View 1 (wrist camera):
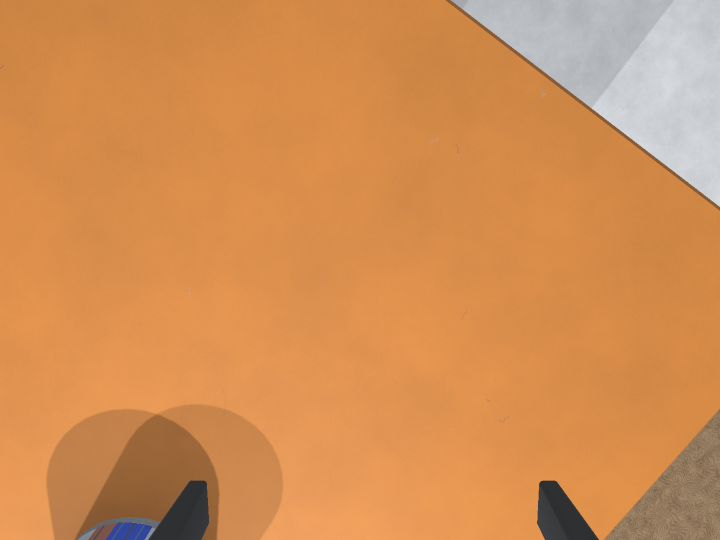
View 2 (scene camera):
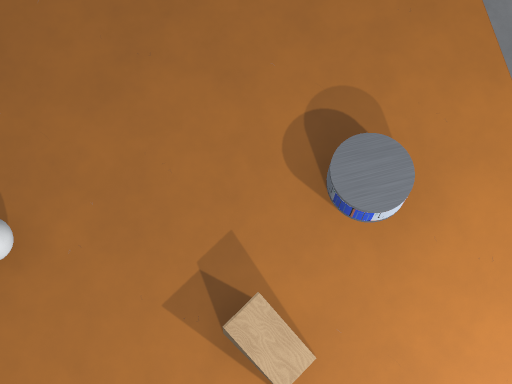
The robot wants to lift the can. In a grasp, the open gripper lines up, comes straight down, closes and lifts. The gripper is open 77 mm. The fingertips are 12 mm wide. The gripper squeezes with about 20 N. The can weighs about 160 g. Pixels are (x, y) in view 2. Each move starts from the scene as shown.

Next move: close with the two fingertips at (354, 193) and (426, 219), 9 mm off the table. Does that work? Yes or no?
No

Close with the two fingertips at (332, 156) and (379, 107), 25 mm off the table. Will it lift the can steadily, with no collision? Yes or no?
No
